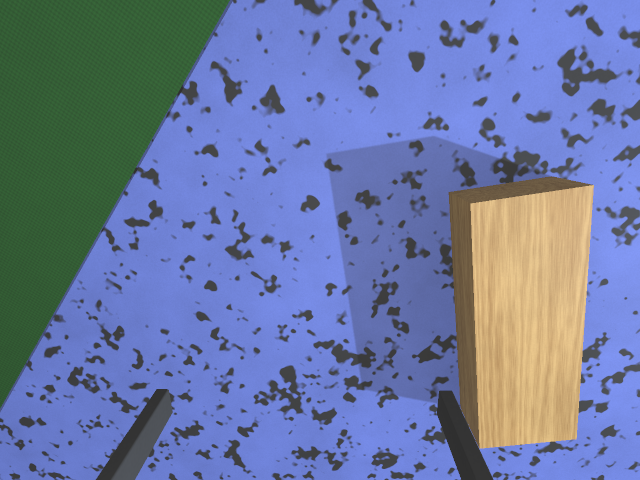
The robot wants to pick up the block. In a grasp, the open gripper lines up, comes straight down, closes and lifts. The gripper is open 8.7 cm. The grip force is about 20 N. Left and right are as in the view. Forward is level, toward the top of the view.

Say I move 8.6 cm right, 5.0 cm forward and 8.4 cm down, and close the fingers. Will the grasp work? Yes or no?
Yes

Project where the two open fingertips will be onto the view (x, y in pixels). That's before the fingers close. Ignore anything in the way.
[397, 201] and [571, 199]

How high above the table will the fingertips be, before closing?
1.2 cm
